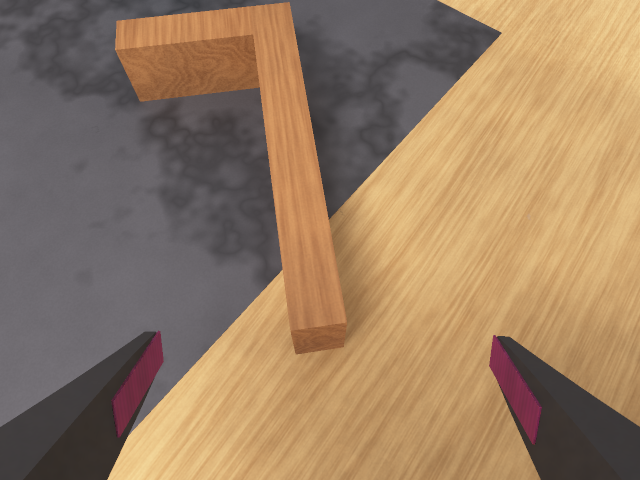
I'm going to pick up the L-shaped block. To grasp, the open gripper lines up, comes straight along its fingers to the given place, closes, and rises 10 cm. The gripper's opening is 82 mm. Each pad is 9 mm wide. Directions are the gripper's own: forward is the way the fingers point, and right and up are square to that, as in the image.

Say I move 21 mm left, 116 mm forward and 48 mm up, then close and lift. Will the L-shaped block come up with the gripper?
Yes.

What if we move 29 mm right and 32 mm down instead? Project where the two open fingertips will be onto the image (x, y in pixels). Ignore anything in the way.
(280, 451) and (585, 456)
